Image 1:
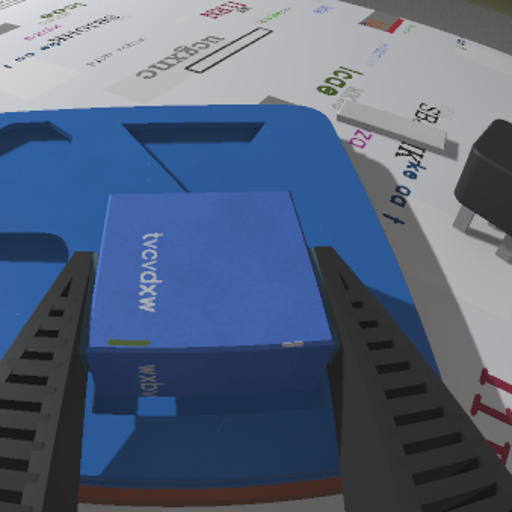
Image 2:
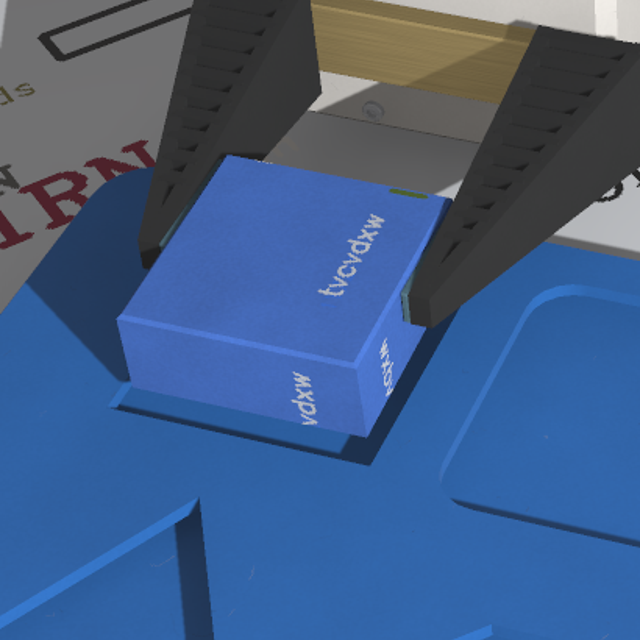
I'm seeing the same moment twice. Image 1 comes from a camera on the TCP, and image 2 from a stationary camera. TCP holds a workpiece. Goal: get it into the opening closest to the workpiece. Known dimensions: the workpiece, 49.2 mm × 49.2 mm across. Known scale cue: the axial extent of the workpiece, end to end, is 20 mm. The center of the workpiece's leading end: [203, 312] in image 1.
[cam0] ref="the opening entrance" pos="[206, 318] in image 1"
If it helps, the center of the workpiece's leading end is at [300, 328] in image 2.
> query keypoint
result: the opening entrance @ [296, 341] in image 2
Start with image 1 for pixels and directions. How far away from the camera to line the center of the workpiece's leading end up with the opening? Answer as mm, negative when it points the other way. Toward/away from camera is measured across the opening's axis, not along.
0.7

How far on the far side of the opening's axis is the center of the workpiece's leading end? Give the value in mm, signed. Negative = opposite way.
-0.7

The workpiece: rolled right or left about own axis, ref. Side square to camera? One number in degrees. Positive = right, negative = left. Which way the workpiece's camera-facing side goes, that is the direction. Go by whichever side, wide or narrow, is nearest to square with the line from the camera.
5

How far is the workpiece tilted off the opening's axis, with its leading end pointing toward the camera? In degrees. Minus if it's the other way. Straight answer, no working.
2

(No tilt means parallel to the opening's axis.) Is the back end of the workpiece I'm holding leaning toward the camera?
No.

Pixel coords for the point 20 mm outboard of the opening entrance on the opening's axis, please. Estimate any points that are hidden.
[210, 269]

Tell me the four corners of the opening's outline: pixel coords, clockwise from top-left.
[112, 244], [291, 240], [327, 406], [91, 413]

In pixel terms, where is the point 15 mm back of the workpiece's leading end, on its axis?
[205, 273]

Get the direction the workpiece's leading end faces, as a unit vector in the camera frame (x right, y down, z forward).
[0.03, 0.80, 0.60]

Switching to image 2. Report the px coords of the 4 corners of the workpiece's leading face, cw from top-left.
[241, 227], [455, 270], [365, 436], [138, 388]

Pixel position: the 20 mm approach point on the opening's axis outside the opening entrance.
[285, 267]

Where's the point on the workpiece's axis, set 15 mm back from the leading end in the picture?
[291, 273]

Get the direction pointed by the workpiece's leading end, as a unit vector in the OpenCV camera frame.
[0.00, 0.76, 0.65]

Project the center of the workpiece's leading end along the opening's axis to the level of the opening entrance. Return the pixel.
[302, 341]

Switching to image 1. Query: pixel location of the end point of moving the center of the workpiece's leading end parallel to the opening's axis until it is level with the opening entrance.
[202, 320]

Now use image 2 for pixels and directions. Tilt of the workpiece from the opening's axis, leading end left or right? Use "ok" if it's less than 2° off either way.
ok
